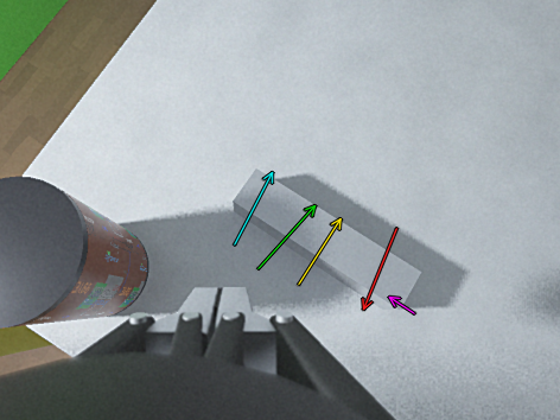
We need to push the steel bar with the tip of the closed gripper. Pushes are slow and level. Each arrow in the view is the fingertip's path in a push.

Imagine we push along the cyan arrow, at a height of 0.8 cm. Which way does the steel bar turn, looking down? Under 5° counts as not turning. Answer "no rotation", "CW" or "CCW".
CW
